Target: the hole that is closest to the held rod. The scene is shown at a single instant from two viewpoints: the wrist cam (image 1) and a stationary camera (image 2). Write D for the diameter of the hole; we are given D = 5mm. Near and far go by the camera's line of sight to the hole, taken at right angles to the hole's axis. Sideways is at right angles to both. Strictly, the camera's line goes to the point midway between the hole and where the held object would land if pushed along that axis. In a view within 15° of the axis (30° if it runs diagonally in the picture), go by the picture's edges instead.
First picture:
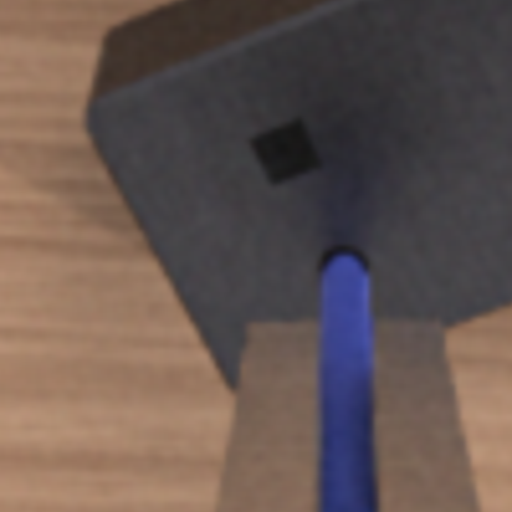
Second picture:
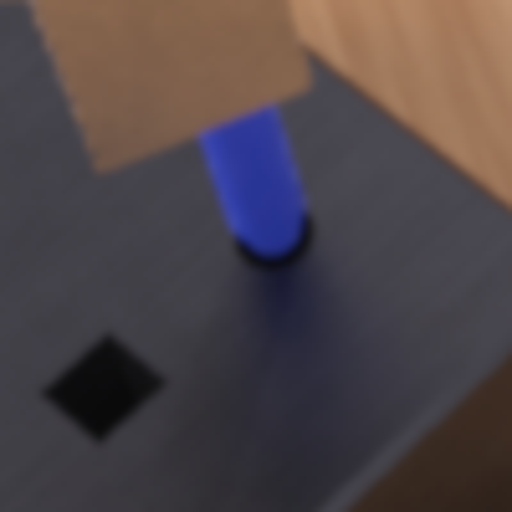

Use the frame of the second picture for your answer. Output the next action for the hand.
It's lined up and straight, so slide it straight in.
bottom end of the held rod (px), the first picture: (344, 269)
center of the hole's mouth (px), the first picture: (343, 268)
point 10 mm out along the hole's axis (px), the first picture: (344, 319)
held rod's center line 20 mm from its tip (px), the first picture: (346, 377)
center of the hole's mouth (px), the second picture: (274, 234)
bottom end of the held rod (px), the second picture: (274, 232)
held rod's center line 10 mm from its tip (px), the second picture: (245, 144)
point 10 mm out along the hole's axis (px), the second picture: (245, 146)
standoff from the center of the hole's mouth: 0.2 mm
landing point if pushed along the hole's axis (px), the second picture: (274, 233)
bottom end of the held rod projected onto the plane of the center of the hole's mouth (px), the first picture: (344, 268)
